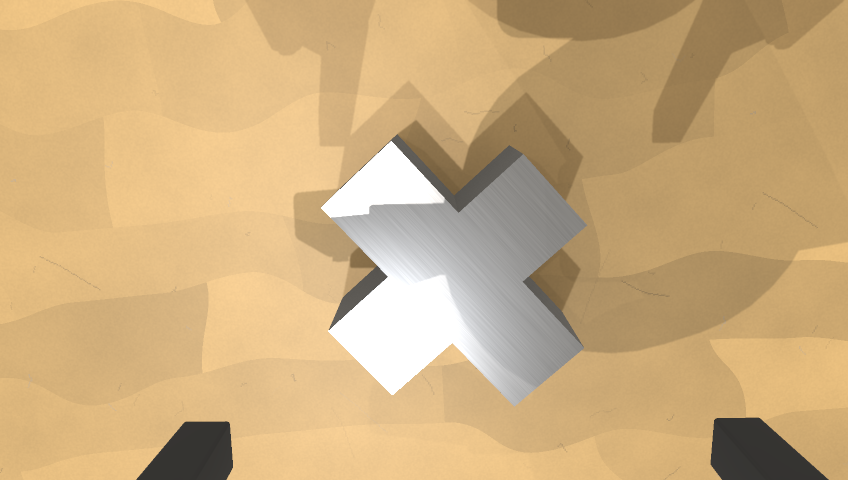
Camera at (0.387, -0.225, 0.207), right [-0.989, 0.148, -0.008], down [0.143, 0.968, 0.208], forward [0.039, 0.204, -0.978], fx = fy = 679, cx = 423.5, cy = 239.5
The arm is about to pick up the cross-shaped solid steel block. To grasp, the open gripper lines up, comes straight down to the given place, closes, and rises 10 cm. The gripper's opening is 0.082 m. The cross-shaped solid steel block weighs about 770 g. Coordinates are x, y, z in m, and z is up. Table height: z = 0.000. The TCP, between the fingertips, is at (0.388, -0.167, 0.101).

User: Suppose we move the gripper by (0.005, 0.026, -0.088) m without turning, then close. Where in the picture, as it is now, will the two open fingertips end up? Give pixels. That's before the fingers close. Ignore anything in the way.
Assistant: (314, 379) and (583, 377)

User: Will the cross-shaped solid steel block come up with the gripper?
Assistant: No

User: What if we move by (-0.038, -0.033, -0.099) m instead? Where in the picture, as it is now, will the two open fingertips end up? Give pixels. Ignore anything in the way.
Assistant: (425, 166) and (697, 163)

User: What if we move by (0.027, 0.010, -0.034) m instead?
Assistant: (167, 424) and (532, 421)
